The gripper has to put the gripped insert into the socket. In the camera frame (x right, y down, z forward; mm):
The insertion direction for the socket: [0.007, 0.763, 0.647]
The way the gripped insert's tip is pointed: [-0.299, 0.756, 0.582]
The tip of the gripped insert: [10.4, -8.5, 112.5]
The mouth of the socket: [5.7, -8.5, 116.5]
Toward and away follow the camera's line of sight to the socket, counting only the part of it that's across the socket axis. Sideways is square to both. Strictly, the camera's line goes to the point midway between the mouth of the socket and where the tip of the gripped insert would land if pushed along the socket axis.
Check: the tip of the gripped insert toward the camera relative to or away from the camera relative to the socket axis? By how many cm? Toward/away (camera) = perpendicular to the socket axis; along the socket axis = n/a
Toward, 0.27 cm
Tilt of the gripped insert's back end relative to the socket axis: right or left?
Right
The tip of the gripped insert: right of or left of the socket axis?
Right
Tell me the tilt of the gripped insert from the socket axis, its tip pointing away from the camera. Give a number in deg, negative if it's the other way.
-4.2
